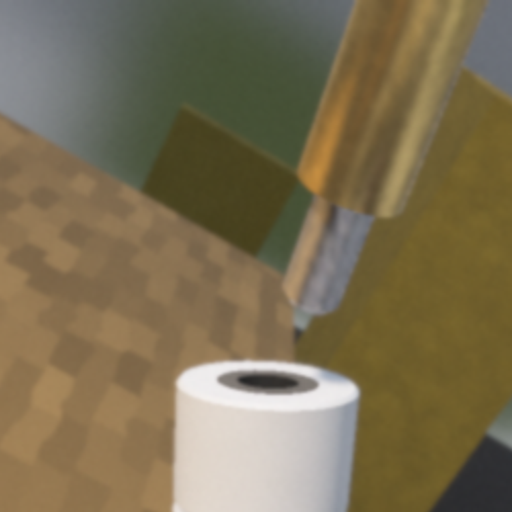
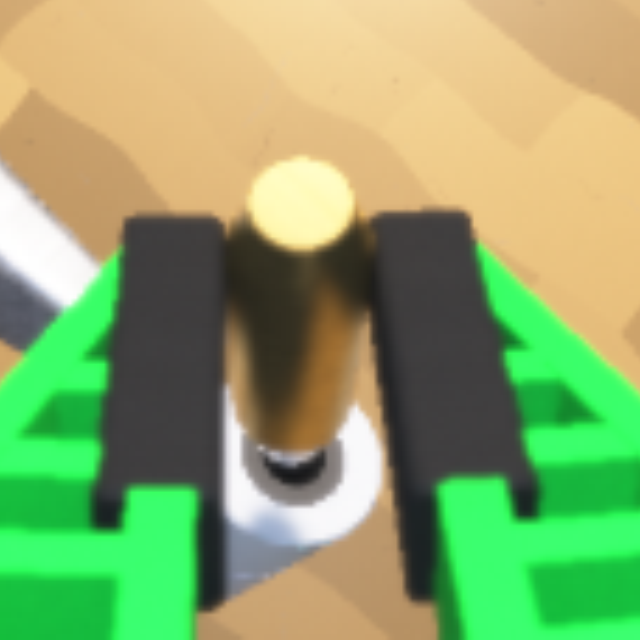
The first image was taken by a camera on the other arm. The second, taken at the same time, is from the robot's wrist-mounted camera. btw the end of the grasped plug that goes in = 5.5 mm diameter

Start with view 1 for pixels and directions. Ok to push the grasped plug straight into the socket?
No. Swing the grasped plug's back end 15 degrees to the left and 16 degrees away from the viewer, pivoting on its tip. Move the grasped plug 3 mm to the left and 2 mm away from the viewer. Then guide it straight in.
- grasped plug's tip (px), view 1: (307,302)
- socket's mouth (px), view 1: (267,381)
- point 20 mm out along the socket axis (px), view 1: (282,160)
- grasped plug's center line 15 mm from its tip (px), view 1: (367,143)
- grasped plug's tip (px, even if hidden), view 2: (290,437)
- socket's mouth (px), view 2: (293,456)
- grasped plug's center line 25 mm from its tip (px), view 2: (295,341)
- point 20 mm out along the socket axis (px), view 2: (389,387)
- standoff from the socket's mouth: 8 mm
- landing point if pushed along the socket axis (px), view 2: (255,462)
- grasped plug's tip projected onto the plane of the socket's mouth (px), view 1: (300,388)
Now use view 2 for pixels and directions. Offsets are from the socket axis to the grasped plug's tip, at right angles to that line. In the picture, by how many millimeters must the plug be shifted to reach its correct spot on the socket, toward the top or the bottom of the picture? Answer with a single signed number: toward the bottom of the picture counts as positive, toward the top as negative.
-1 mm
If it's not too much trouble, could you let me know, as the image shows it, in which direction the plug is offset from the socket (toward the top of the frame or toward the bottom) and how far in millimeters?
Toward the bottom of the frame, 1 mm
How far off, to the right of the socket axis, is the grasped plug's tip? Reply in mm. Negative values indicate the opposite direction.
-4
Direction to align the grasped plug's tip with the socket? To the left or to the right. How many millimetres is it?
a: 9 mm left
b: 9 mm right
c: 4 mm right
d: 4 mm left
c
